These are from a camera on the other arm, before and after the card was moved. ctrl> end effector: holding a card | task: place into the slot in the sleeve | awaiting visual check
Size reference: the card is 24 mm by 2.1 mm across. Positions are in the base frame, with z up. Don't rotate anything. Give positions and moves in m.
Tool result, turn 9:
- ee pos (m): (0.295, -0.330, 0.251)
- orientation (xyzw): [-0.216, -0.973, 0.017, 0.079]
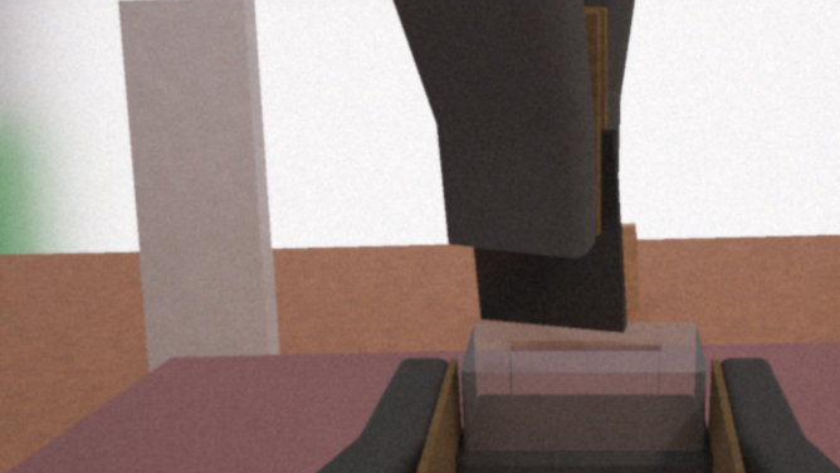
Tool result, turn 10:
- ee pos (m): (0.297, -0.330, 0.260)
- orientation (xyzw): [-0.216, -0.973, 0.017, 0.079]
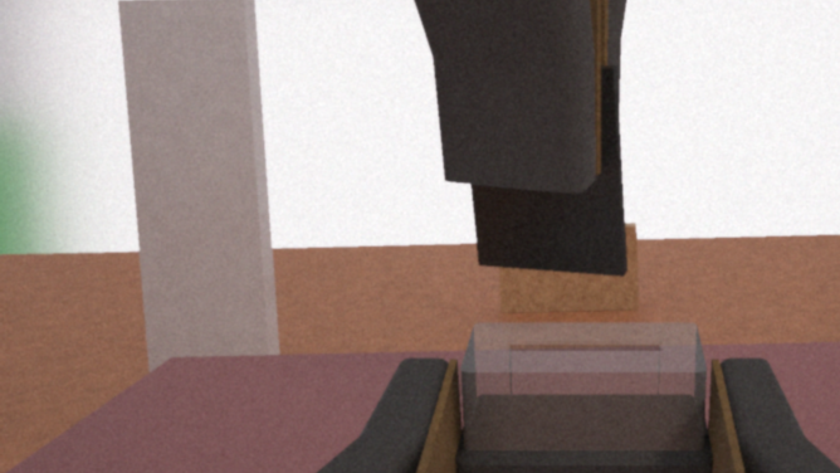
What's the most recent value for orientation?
[-0.216, -0.973, 0.017, 0.079]
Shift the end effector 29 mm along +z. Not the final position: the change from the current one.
(0.000, 0.000, 0.029)
